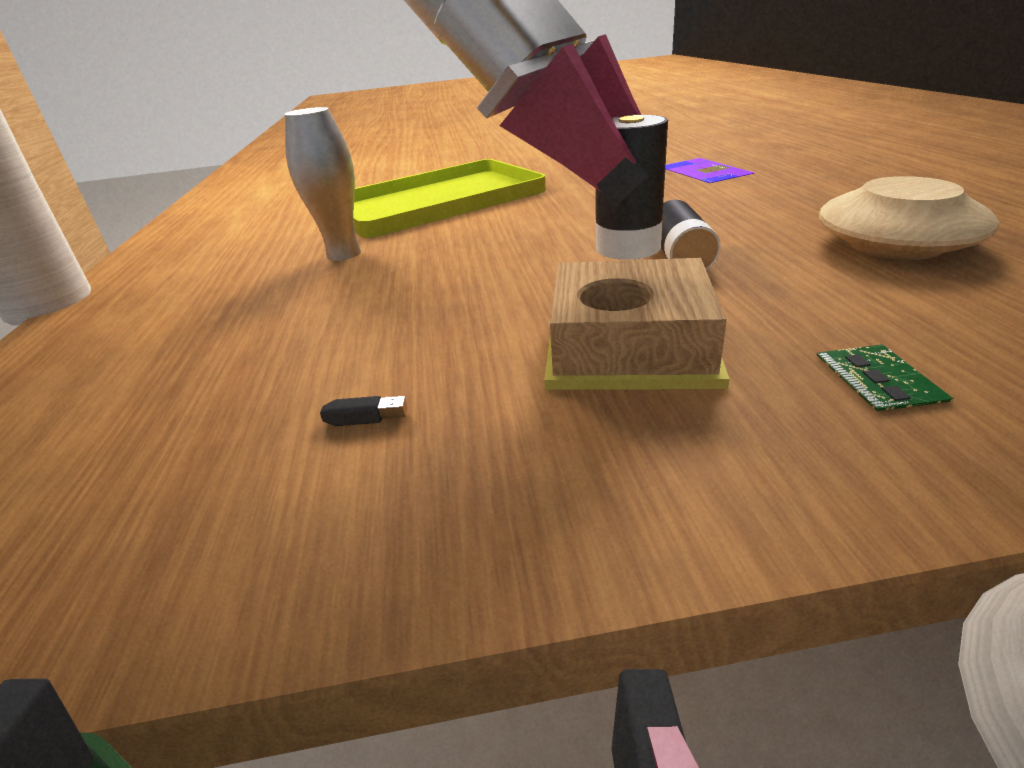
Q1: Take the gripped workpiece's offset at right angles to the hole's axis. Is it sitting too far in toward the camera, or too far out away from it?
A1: Too far out away from it
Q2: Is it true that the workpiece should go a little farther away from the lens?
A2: No
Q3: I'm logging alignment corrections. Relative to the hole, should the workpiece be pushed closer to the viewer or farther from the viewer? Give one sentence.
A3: It should be pushed closer to the viewer.
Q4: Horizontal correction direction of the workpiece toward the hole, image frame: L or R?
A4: L
